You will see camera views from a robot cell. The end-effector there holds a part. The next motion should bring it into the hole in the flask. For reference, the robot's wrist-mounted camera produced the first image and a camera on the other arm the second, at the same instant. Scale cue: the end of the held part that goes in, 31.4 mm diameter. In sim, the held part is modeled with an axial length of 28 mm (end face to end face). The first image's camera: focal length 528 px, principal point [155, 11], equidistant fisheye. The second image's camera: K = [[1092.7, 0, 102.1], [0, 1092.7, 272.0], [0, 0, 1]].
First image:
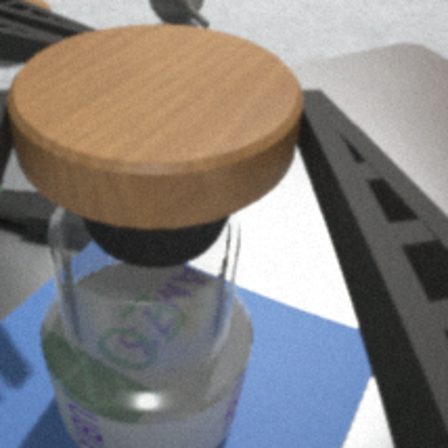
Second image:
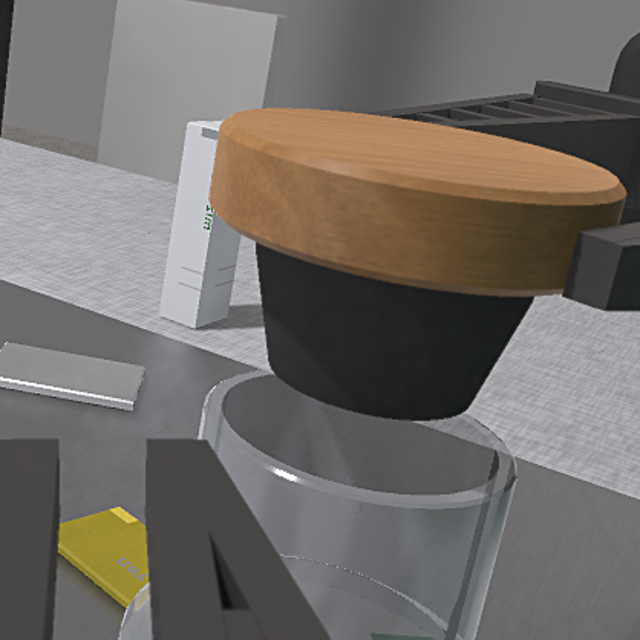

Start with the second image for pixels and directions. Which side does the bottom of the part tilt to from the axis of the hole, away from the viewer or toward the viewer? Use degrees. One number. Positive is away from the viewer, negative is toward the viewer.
0

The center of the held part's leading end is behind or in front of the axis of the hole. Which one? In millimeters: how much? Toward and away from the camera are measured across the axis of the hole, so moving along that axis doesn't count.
4 mm behind

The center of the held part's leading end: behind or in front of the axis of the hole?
behind

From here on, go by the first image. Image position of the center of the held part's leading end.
[155, 218]

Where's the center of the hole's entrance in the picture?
[144, 227]

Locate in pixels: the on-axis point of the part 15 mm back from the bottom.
[155, 149]

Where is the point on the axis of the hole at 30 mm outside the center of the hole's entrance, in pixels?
[142, 87]

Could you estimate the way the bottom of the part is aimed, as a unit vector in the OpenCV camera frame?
[0.00, 0.94, 0.35]

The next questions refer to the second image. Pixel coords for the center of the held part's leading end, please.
[368, 377]

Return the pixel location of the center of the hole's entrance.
[357, 427]

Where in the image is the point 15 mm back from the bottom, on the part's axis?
[393, 256]

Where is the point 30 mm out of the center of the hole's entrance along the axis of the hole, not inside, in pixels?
[410, 178]

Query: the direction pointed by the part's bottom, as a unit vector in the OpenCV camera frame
[-0.12, 0.95, 0.29]

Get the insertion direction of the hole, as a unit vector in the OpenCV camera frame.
[-0.13, 0.95, 0.29]

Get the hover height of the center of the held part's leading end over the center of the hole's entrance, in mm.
5

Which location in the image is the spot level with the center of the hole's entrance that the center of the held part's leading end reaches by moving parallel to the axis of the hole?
[359, 416]

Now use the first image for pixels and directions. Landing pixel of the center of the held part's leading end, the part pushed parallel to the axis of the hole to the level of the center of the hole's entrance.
[155, 238]

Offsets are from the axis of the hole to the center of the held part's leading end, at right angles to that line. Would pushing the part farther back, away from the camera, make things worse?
No
